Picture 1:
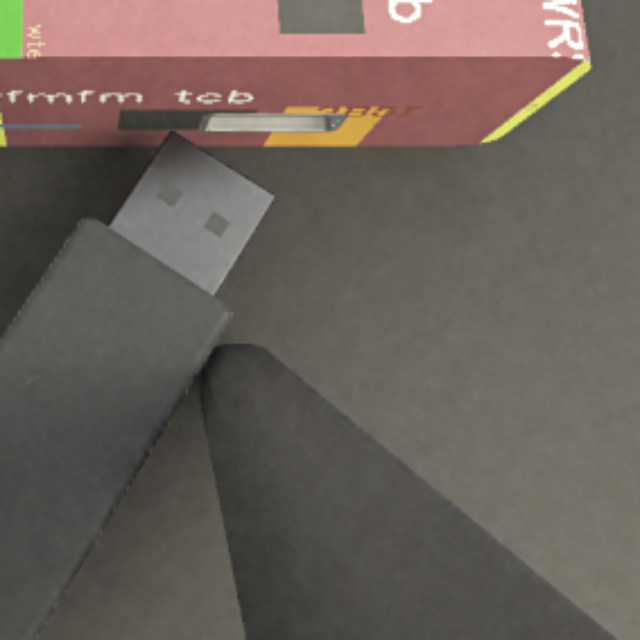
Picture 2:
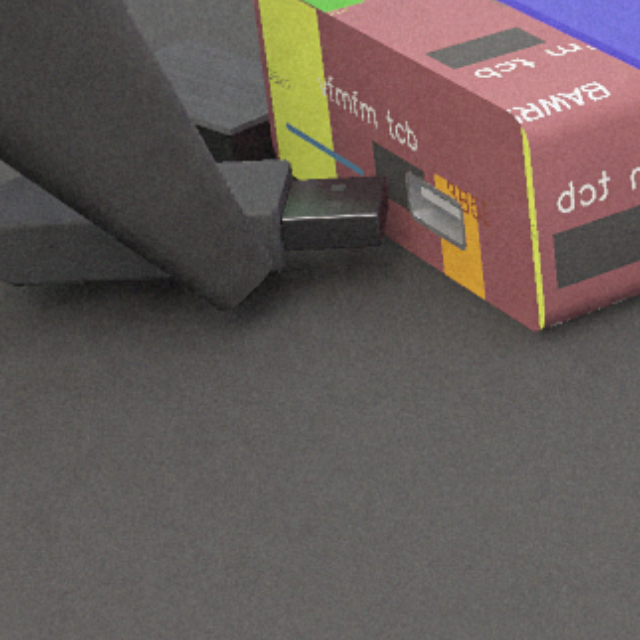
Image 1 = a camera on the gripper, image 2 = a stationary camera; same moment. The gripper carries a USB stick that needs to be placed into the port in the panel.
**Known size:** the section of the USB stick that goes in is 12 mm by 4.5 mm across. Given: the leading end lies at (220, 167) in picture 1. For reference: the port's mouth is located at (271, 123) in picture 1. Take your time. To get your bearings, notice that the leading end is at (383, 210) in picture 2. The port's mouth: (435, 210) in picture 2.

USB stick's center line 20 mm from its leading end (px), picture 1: (110, 339)
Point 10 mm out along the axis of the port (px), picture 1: (277, 222)
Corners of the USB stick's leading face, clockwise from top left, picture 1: (171, 128), (277, 195), (269, 205), (167, 141)
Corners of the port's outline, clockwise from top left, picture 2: (408, 176), (459, 207), (463, 246), (412, 213)
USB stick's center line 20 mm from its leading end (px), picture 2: (222, 218)
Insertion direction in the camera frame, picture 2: [0.80, -0.28, 0.54]
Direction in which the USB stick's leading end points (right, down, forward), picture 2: [1.00, -0.05, 0.05]
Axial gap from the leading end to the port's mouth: 4.5 mm
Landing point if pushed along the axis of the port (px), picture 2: (415, 200)
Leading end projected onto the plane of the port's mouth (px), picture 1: (218, 123)
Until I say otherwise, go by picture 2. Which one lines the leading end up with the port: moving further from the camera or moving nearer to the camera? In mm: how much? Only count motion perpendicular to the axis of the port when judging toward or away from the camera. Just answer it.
4.8 mm nearer
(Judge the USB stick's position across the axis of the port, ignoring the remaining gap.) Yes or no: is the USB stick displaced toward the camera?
No
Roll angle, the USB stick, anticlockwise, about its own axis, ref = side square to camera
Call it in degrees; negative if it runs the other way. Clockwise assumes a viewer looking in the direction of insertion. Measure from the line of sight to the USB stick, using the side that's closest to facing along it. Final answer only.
-24
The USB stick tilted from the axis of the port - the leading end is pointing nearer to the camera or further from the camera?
Nearer
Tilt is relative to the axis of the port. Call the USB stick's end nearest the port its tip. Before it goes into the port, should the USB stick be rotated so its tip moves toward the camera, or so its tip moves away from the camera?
It should be rotated so its tip moves away from the camera.
